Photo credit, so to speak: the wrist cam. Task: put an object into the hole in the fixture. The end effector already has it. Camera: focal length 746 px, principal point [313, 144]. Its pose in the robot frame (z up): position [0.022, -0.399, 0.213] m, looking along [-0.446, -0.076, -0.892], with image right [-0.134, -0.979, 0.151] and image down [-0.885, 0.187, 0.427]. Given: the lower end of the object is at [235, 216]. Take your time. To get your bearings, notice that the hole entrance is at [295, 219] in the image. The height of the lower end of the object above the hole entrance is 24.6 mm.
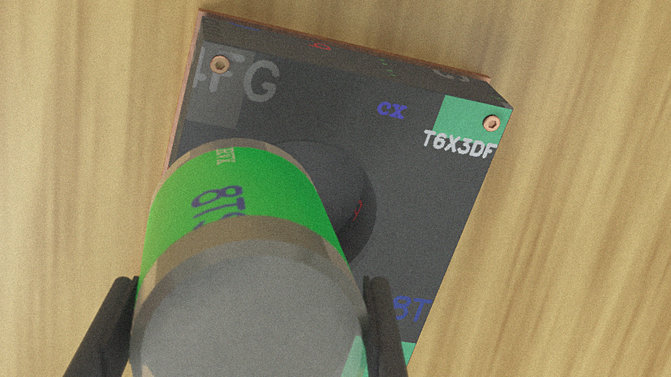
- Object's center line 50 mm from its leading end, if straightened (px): [250, 349]
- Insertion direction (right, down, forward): [-0.15, -0.43, 0.89]

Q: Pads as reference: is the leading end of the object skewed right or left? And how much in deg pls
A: Left, 8.6°

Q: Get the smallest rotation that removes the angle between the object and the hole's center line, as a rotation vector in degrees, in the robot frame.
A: [-1, -8, 0]

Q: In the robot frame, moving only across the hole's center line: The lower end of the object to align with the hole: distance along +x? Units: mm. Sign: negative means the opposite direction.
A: -20
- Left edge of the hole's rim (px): [212, 235]
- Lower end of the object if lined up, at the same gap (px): [307, 267]
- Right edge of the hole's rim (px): [377, 203]

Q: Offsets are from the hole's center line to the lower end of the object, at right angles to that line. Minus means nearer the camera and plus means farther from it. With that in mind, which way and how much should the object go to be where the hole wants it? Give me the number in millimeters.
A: +20 mm

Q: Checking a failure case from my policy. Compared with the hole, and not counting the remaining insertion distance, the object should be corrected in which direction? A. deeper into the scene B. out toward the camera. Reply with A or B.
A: A
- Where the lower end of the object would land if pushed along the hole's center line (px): [230, 171]
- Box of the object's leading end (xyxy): [157, 143, 311, 284]
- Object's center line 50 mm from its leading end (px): [249, 320]

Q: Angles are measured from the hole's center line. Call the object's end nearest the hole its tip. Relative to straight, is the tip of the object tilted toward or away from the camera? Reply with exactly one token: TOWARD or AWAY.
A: AWAY

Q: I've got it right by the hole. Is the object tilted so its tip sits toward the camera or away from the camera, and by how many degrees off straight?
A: Tip away from the camera, 7.6°
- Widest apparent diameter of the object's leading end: 154 px
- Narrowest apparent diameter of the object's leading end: 140 px
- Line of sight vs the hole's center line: 32.0°
